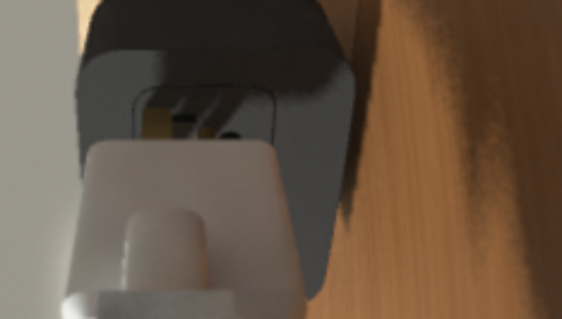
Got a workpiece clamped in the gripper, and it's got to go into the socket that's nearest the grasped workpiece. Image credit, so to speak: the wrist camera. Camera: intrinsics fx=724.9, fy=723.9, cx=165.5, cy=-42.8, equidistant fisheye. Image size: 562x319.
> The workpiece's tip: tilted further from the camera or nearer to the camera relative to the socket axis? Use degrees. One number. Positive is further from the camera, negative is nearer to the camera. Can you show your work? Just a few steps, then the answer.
If it were straight, the workpiece would be seen about 34° from end-on
It's seen about 34° from end-on
Its tail end leans 34 - 34 = 0°
=> 0
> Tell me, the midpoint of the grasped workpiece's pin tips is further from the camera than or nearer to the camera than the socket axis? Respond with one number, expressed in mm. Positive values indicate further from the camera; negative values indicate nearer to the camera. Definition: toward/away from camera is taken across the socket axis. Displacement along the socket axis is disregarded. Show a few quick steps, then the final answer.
Tip at (179, 134), socket at (204, 141)
Gap along the axis ≈ 0.2 mm
Pushed straight in, it lands at (179, 133)
Its miss has a component of 9.0 px nearer to the camera
Scale that way ≈ 3.63 px/mm
Offset = 9.0 / 3.63 = 2.5 mm
=> -2.5
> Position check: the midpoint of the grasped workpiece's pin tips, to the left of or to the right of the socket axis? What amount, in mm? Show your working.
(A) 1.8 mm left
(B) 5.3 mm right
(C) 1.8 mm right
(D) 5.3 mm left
Tip at (179, 134), socket at (204, 141)
Gap along the axis ≈ 0.2 mm
Pushed straight in, it lands at (179, 133)
Its miss has a component of 23.7 px to the left
Scale that way ≈ 4.45 px/mm
Offset = 23.7 / 4.45 = 5.3 mm
=> D
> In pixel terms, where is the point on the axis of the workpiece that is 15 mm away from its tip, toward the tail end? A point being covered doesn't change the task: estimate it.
(180, 174)
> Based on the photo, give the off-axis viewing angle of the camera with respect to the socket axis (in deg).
35
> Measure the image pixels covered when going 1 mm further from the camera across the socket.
3.6
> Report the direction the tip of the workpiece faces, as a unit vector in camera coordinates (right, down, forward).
[0.00, -0.34, 0.94]
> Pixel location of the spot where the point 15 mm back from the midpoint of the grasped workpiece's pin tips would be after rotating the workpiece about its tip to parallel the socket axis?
(181, 174)
